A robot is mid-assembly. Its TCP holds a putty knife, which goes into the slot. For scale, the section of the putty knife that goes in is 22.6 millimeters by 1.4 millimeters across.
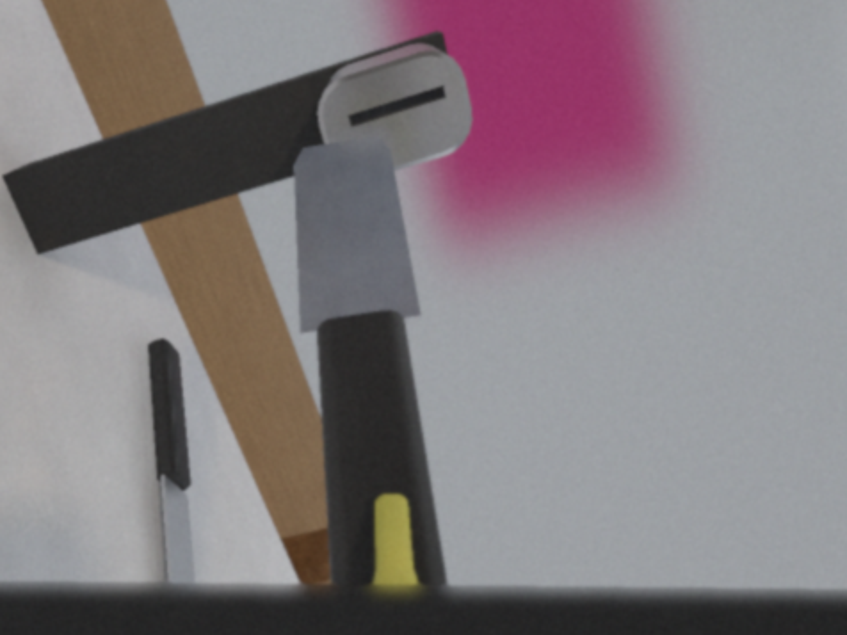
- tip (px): (340, 143)
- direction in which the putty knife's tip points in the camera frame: [-0.05, -0.74, 0.67]
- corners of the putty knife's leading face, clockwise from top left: (303, 147), (377, 135), (377, 138), (304, 150)
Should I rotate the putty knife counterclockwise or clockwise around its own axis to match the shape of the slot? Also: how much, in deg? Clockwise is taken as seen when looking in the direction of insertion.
counterclockwise, 8.1°
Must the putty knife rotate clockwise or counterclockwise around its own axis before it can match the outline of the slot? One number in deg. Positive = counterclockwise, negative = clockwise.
8.1
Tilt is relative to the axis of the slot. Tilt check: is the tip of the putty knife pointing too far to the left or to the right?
left
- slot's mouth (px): (396, 106)
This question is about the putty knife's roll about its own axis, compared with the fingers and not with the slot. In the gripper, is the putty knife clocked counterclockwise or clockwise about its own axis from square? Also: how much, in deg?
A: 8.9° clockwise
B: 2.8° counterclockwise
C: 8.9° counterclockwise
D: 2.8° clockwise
C
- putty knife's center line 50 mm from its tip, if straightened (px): (333, 179)
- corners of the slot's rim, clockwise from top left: (347, 115), (443, 85), (446, 97), (351, 127)
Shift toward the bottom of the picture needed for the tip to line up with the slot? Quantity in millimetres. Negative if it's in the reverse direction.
-7.1
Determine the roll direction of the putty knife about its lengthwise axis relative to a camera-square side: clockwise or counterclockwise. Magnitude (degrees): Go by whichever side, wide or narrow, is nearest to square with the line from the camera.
counterclockwise, 2.3°
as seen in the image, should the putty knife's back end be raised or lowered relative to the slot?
it should be raised.
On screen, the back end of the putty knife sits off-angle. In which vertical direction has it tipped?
Down
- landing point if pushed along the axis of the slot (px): (341, 136)
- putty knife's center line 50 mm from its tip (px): (354, 269)
